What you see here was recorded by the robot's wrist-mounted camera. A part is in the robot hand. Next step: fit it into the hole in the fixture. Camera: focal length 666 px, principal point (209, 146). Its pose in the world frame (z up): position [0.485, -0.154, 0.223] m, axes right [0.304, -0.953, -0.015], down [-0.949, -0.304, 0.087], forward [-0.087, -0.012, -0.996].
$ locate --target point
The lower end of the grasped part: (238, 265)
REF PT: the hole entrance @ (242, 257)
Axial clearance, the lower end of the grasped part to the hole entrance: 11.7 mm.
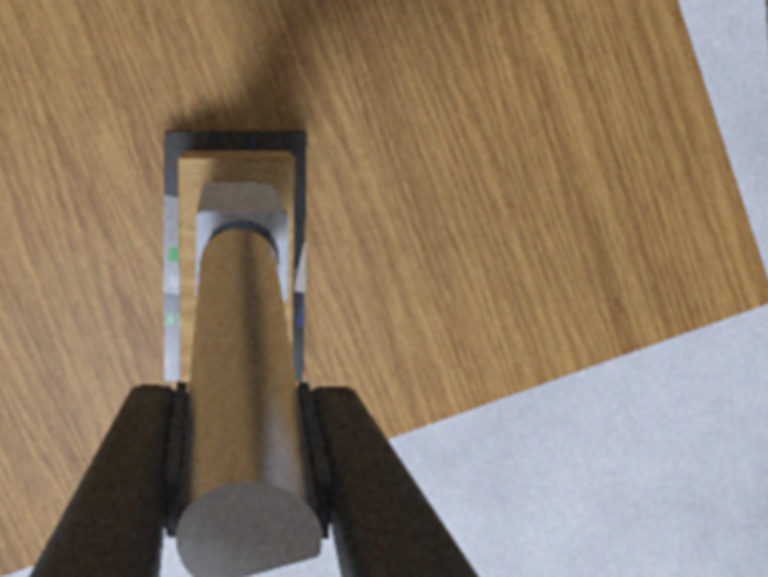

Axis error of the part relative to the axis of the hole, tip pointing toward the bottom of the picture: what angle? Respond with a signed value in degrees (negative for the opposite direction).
-11
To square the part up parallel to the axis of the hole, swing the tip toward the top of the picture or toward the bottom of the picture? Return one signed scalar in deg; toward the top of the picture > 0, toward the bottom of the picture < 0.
-11
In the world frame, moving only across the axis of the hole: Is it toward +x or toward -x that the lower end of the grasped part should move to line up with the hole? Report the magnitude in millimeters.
1 mm -x
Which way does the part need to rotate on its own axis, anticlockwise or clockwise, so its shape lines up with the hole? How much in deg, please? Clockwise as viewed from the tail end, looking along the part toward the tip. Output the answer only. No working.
21 degrees clockwise
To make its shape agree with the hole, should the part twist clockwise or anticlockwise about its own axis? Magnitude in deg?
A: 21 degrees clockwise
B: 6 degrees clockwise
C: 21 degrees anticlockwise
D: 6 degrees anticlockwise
A
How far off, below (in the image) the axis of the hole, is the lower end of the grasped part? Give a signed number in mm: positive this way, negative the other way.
-1
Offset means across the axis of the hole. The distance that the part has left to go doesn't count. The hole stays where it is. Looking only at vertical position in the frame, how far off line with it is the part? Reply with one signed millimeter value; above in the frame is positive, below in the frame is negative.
+1 mm
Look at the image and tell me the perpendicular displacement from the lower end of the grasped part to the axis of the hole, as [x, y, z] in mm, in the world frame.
[-0.7, -1.6, 0.0]
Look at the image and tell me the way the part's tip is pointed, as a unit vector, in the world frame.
[0.18, 0.05, -0.98]
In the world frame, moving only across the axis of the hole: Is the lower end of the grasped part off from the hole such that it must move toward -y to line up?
Yes
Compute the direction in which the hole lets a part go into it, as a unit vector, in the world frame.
[0.00, 0.00, -1.00]
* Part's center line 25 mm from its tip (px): (240, 323)
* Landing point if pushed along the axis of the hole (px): (236, 252)
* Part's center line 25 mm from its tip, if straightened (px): (241, 300)
